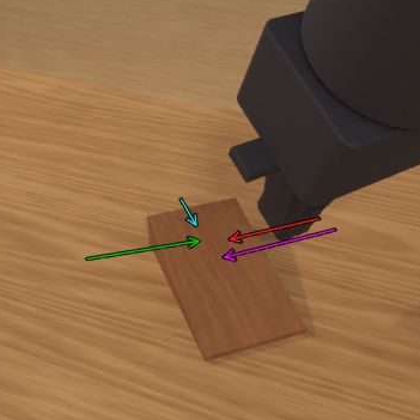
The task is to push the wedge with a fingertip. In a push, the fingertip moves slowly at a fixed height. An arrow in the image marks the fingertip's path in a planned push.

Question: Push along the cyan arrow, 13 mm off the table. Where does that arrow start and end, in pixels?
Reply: From (180, 199) to (195, 225)

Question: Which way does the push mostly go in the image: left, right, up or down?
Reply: down

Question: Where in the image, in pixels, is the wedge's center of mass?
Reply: (214, 261)

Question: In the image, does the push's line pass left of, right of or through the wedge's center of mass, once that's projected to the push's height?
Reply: Through it

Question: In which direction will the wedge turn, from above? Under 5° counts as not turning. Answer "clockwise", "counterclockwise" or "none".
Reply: none
